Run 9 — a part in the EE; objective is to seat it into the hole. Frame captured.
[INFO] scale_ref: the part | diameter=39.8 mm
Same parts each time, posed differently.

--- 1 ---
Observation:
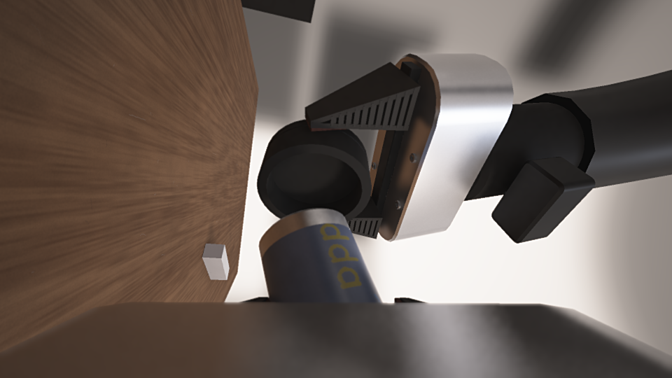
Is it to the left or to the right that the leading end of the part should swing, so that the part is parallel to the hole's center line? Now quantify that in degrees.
21 degrees right
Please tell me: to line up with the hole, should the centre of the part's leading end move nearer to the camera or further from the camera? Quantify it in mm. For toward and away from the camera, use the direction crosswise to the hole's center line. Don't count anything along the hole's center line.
1 mm nearer
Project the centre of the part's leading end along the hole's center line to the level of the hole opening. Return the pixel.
[307, 193]
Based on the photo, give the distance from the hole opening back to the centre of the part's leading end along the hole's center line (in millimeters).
26

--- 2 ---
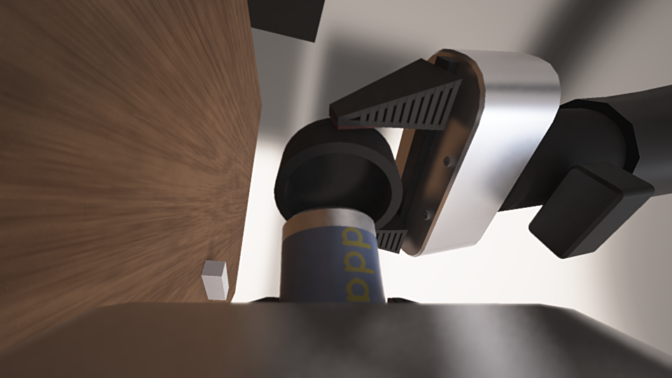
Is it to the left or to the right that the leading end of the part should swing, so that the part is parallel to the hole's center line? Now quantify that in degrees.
4 degrees right
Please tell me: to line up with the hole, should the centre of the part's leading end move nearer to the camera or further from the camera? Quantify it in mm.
6 mm nearer
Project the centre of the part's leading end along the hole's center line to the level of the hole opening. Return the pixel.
[328, 208]
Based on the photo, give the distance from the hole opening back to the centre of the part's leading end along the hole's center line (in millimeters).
11

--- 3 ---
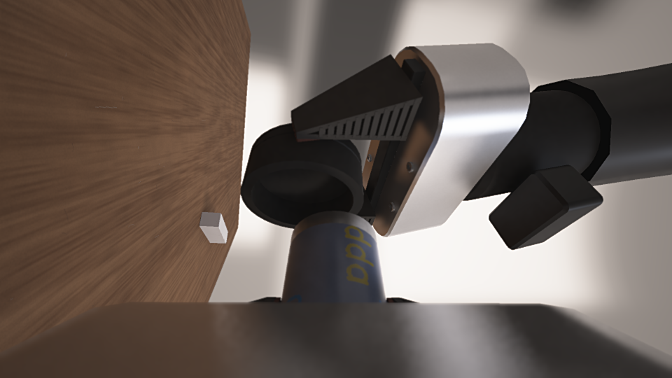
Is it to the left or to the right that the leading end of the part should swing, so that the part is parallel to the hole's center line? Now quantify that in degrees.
0 degrees
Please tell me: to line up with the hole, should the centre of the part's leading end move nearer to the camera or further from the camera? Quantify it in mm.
7 mm nearer
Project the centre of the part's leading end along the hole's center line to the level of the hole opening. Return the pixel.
[334, 210]
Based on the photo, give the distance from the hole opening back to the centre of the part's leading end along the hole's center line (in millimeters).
15

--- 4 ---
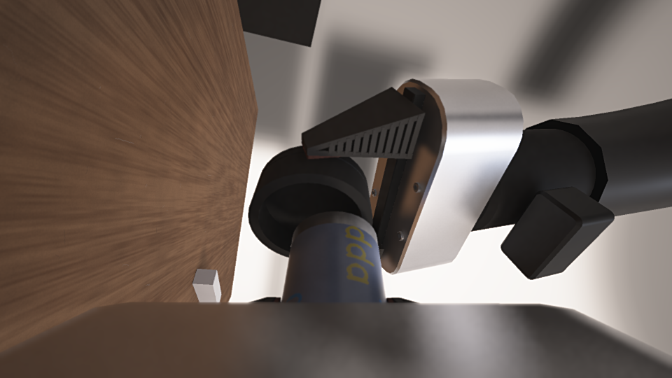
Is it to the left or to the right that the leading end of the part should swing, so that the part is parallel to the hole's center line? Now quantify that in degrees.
1 degree left
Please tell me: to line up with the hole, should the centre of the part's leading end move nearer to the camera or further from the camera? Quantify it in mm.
6 mm nearer
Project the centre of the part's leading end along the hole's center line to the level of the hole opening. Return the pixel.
[334, 232]
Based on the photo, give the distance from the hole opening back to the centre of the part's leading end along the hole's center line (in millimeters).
4

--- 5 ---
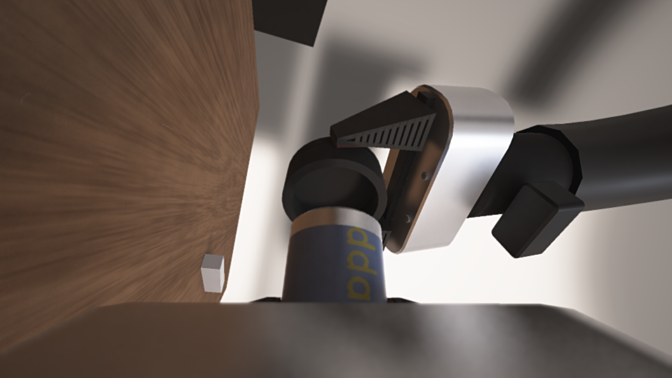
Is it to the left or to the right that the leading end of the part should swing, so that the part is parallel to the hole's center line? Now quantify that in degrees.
1 degree left
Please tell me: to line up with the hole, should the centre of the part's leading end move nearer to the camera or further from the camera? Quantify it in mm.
12 mm further
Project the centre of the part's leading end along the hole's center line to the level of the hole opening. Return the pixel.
[335, 186]
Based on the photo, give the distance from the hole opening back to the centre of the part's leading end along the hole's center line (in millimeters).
29
